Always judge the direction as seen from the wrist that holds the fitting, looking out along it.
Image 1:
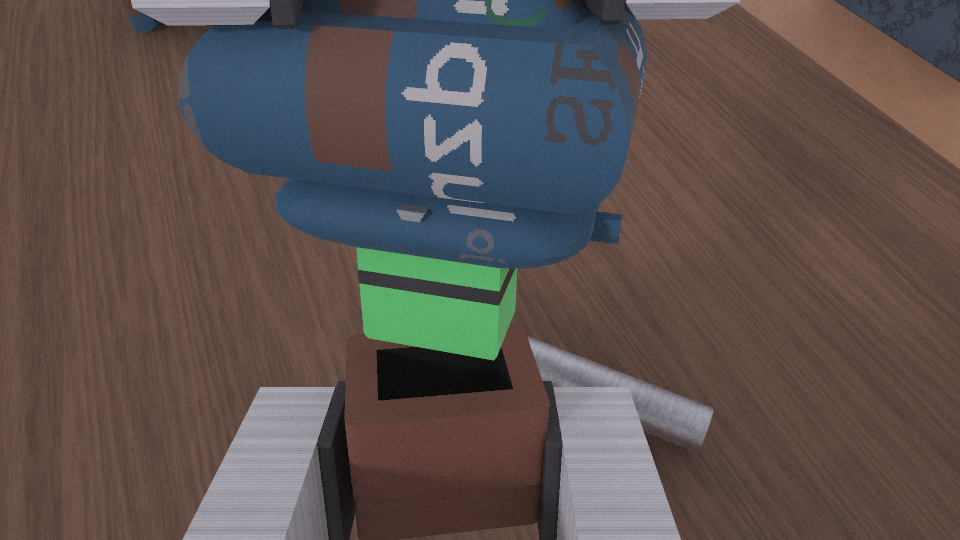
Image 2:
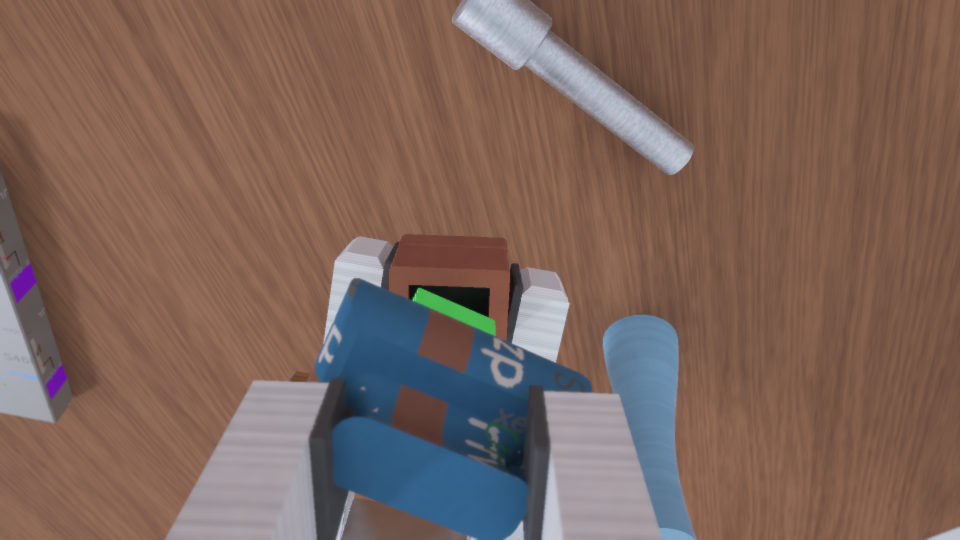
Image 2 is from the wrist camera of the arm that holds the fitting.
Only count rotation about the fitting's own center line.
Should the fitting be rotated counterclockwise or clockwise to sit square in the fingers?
counterclockwise
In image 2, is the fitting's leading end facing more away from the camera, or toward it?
away
